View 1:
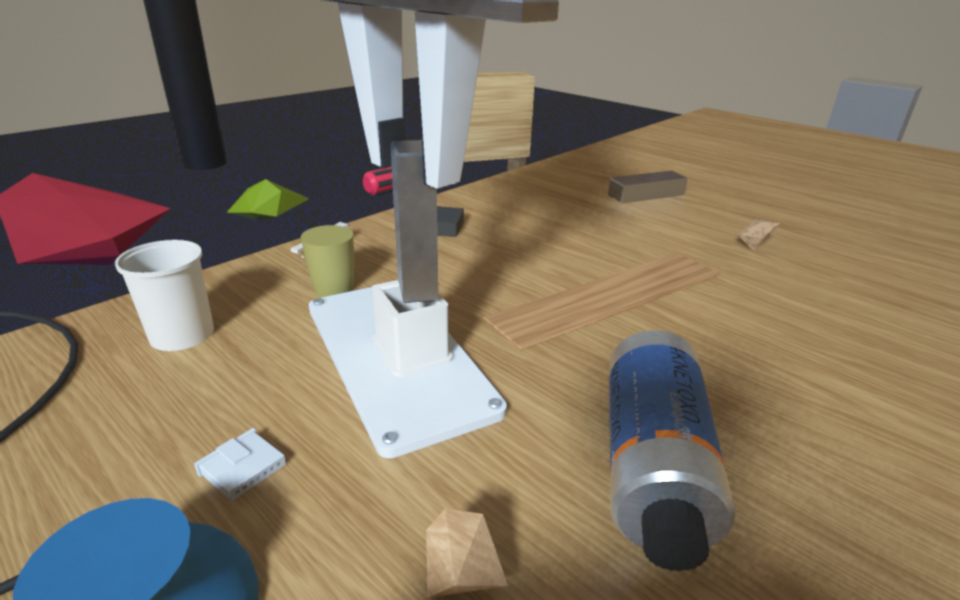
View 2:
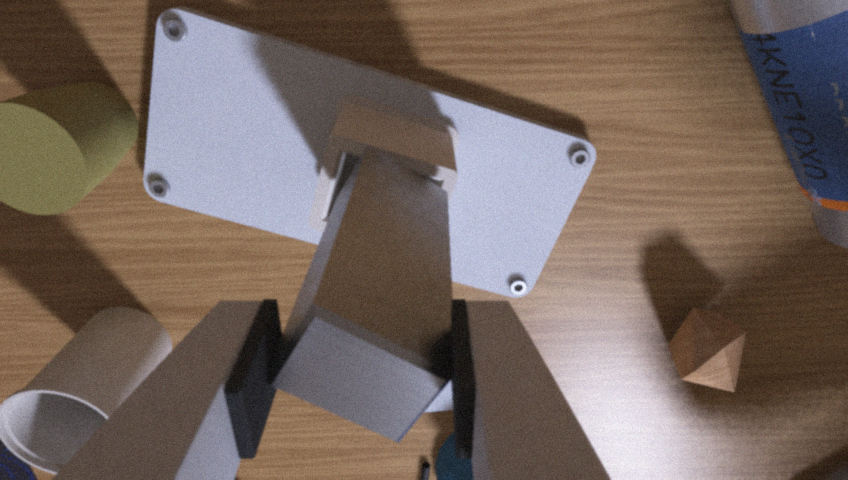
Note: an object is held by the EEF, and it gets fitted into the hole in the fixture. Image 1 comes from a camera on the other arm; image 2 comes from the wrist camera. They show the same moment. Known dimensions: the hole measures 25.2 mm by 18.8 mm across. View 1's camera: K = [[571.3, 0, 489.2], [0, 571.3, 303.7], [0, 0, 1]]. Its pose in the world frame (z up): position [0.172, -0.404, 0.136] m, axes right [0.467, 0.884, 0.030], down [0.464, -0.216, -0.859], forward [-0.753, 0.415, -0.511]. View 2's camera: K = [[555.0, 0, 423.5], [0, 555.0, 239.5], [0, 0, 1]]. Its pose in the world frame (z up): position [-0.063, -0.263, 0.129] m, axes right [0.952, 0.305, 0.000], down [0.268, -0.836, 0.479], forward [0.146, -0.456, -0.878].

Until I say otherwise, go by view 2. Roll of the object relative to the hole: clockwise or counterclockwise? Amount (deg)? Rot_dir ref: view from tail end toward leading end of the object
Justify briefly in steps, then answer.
Across its leading end, its midline runs from [356, 173] to [426, 212]
Matched to the hole, that would run from [352, 181] to [430, 204]
So it's rolled about 14° clockwise
Answer: 14 degrees clockwise
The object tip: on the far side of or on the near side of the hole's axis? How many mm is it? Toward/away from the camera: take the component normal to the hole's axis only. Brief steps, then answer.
View 2: leading end at [392, 193], hole at [381, 200]
View 1: leading end at [417, 291], hole at [409, 295]
Let g be the gap along the axis, d the offset away from view 2's camera, and s the offset to the right in view 2
s ≈ 2.4 mm
In view 2 it looks -2.2 mm out along the axis: 0.42 g + 0.91 d - 0.02 s = -2.2
In view 1 it looks 1.6 mm out along the axis: 0.87 g - 0.23 d - 0.44 s = 1.6
Solving: g = 2.2 mm, d = -3.4 mm
Answer: 3.4 mm to the near side
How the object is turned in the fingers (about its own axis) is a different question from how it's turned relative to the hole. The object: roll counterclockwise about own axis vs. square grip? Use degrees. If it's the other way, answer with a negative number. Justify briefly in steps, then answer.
Across its leading end, its midline runs from [356, 173] to [426, 212]
Square in the fingers, that would run from [351, 193] to [432, 193]
So it's rolled about 31° clockwise
Answer: -31
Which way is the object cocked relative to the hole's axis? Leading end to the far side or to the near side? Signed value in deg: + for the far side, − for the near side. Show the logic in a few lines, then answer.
If it were straight, the object would be seen about 24° from end-on
It's seen about 23° from end-on
Its tail end leans 24 - 23 = 1° to the near side, so its leading end points to the far side
Answer: 1
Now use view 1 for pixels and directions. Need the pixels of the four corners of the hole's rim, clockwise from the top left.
[381, 287], [417, 280], [437, 303], [399, 312]
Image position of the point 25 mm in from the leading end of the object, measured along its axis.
[415, 243]
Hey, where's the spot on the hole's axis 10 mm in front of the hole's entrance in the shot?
[408, 277]
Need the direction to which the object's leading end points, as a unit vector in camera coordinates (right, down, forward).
[-0.03, 0.87, 0.49]
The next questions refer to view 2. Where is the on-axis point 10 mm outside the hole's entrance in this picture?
[378, 217]
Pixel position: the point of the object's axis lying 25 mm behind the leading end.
[383, 239]
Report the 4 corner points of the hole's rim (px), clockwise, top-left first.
[342, 153], [439, 182], [417, 243], [325, 218]
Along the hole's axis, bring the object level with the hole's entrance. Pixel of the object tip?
[392, 189]
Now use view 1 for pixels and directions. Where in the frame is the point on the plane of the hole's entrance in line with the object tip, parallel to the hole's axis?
[417, 295]
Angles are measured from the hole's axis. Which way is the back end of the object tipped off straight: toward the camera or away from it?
The back end is tipped away from the camera.
